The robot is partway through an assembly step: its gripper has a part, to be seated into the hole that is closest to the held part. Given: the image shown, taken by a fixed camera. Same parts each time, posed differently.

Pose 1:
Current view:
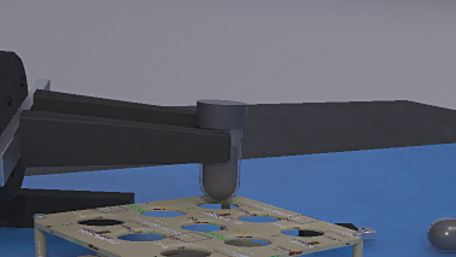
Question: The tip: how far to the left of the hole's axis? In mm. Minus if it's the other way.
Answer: 0
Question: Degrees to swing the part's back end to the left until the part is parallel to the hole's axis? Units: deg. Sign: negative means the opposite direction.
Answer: 0
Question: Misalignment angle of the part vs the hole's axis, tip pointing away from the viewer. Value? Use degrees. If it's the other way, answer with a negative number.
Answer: -2
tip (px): [219, 201]
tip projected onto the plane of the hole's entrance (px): [219, 203]
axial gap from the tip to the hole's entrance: 1 mm

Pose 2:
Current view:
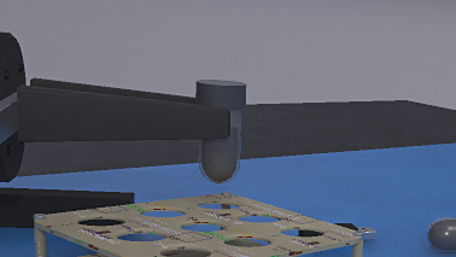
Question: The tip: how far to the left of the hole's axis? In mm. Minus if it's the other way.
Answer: 0
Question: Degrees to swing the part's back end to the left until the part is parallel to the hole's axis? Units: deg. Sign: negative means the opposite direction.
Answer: 0
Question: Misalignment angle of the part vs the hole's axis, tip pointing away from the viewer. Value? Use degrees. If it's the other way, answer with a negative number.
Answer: 0
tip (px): [219, 182]
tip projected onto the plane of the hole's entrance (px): [218, 204]
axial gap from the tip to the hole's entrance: 12 mm
